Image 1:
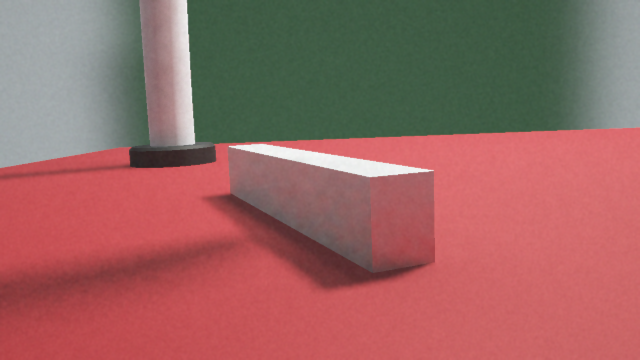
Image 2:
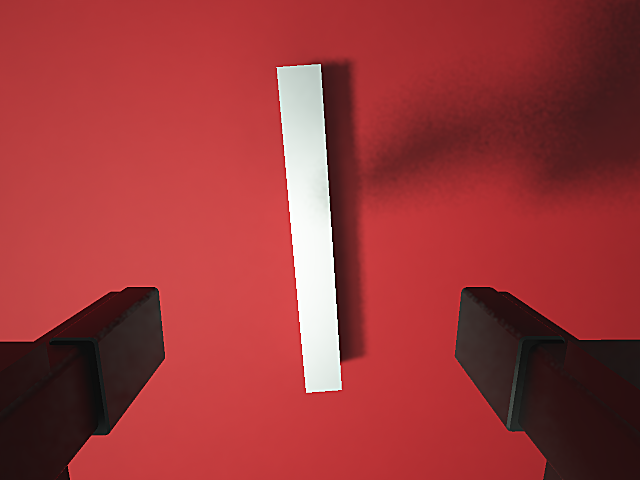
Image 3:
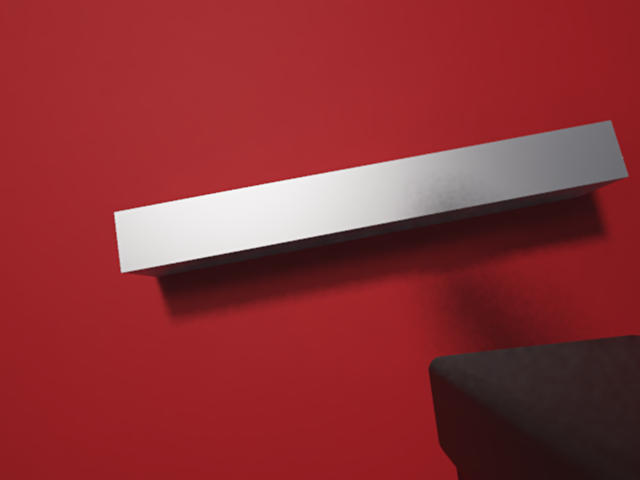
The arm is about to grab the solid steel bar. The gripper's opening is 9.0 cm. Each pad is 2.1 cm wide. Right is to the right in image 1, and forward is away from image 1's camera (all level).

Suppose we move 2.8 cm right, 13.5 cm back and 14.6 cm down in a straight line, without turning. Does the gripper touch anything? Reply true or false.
true
